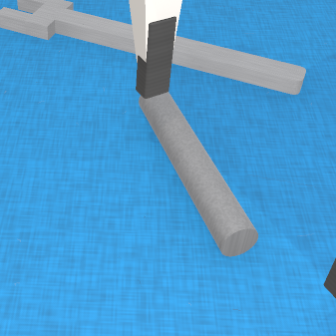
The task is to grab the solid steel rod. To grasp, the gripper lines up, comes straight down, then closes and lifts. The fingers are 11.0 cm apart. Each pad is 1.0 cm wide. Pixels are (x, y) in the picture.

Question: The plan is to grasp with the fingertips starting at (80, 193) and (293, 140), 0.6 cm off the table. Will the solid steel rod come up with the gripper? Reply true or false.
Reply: true
